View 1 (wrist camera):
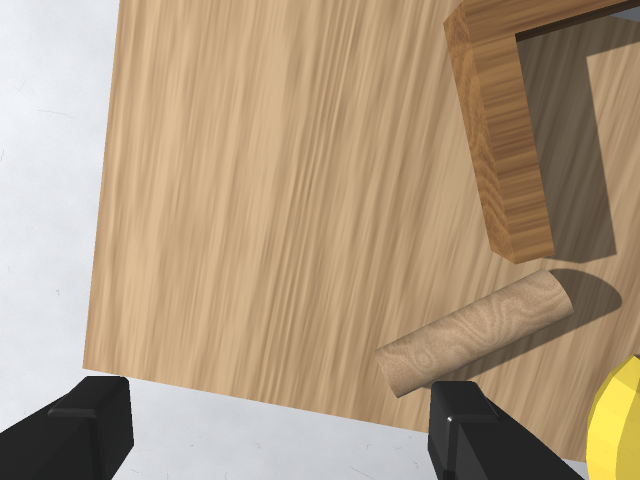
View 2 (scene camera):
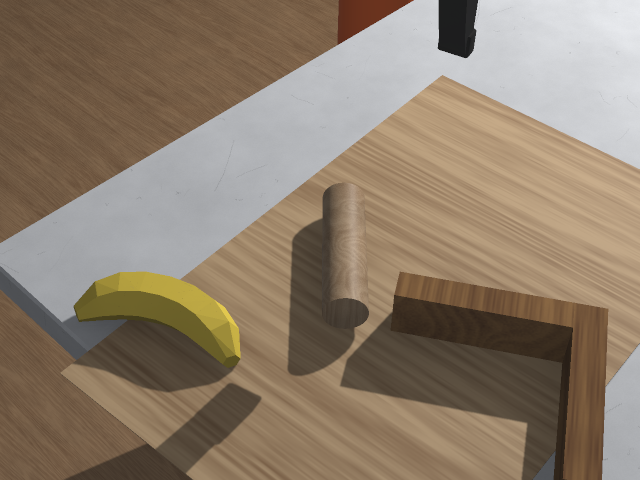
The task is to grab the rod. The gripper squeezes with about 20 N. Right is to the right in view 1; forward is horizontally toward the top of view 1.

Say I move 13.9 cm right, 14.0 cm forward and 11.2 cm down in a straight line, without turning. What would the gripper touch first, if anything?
Nothing
